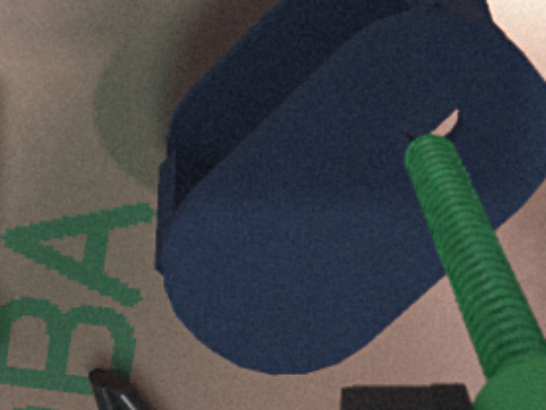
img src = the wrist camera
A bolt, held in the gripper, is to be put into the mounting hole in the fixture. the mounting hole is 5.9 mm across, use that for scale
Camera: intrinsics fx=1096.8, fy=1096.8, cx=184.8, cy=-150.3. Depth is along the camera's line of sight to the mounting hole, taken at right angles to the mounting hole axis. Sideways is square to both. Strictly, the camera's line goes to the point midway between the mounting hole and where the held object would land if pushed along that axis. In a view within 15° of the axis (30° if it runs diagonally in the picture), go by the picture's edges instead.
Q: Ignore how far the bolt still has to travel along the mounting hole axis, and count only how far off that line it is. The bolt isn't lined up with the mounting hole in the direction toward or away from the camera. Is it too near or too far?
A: Too near
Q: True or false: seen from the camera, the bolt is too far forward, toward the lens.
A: True
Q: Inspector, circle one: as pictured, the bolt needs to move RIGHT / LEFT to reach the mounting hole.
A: Right
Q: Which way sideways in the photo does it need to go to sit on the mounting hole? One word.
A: right
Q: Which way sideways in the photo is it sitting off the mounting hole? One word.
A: left
